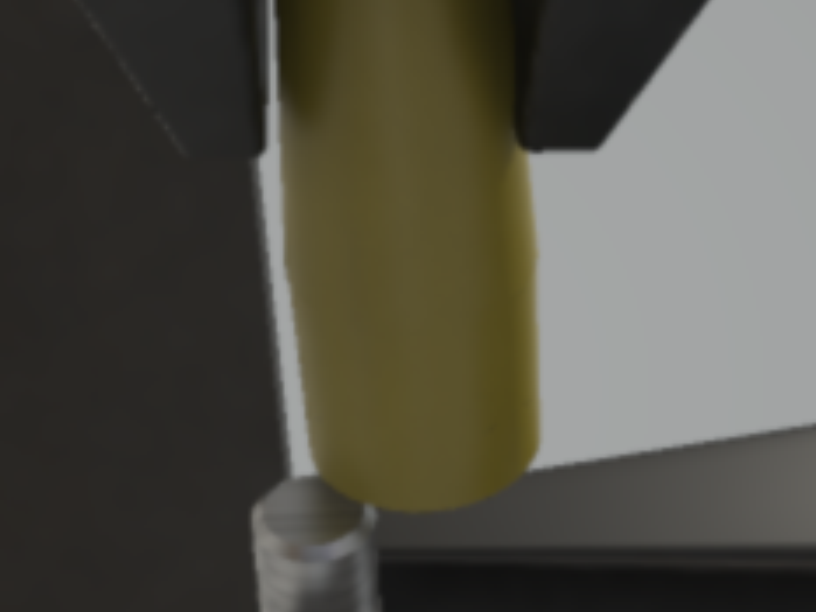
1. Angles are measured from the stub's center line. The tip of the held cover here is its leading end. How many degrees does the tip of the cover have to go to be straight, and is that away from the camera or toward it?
4°, away from the camera
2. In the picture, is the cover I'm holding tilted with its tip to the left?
No
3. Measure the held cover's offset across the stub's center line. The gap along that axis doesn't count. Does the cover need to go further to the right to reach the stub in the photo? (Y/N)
N
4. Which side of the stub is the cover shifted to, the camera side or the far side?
The far side, 6.1 mm.
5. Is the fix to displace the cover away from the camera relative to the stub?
No
